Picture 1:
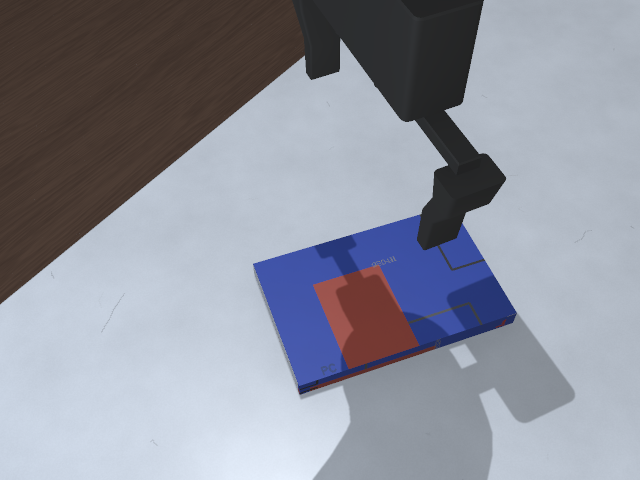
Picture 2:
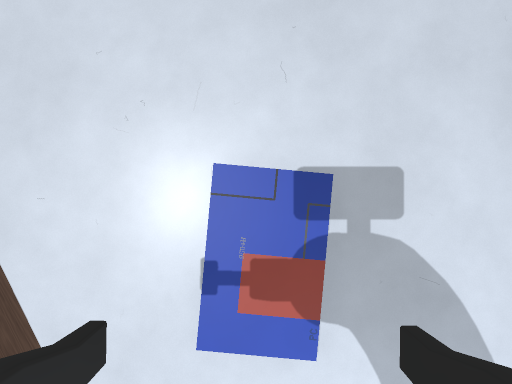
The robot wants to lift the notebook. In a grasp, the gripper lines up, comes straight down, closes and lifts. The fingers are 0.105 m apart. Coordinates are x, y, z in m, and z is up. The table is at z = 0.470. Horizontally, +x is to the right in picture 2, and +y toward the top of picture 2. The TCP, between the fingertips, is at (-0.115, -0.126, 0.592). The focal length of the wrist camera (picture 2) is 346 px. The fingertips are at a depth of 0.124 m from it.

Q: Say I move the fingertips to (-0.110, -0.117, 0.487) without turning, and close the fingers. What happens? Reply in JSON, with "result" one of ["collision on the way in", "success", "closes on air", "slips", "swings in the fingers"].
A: {"result": "closes on air"}

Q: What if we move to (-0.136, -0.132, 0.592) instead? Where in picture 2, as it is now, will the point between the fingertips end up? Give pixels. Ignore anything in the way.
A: (194, 362)

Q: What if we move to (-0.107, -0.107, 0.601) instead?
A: (276, 299)

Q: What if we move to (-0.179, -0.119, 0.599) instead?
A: (62, 334)

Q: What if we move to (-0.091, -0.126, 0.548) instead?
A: (304, 305)

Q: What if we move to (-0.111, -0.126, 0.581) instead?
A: (263, 332)

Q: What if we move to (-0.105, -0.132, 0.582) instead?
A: (278, 349)

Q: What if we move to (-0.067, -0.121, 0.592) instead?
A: (388, 331)
